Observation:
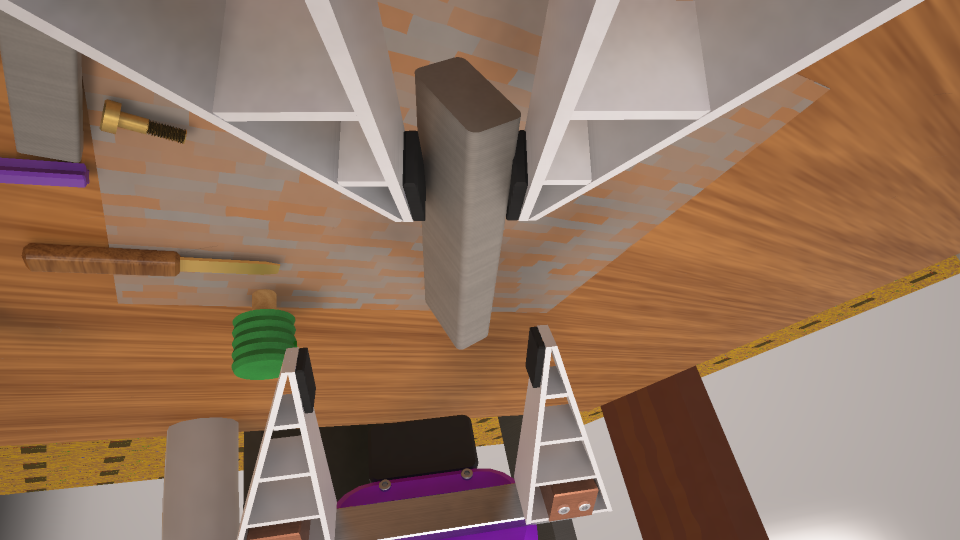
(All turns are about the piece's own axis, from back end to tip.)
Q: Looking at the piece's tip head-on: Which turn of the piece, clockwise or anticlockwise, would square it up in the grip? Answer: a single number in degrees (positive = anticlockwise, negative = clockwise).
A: 31

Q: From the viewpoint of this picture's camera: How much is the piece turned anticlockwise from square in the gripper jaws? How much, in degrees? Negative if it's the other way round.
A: 31

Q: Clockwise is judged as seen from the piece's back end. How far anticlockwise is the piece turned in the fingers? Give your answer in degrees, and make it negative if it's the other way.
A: 31

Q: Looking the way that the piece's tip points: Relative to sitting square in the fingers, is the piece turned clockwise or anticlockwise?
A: Anticlockwise
